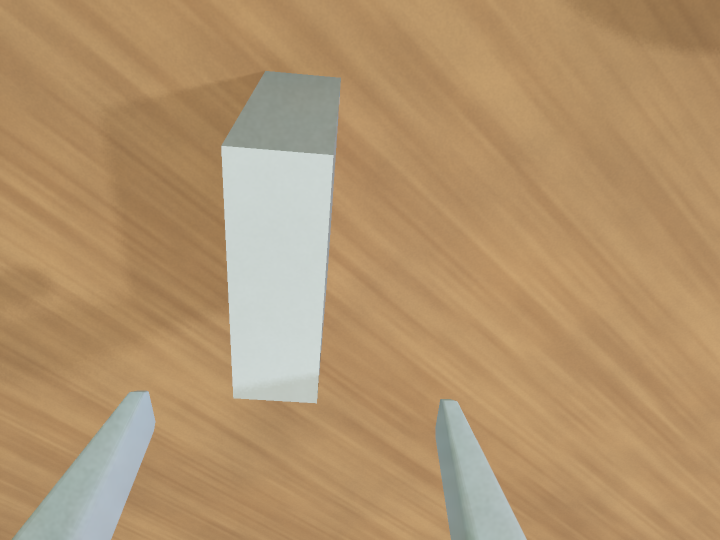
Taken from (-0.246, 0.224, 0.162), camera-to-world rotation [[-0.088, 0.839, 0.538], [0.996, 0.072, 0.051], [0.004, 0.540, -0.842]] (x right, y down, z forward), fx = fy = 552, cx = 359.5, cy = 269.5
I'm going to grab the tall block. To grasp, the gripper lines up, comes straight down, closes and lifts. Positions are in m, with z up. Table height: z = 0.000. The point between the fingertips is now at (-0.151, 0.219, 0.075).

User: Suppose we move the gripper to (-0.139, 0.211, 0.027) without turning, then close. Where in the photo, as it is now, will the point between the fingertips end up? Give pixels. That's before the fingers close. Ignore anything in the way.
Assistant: (285, 321)

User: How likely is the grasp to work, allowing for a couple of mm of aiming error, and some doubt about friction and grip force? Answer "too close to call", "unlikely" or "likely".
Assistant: likely

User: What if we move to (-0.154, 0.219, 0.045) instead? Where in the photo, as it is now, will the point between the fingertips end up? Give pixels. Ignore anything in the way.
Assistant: (306, 319)
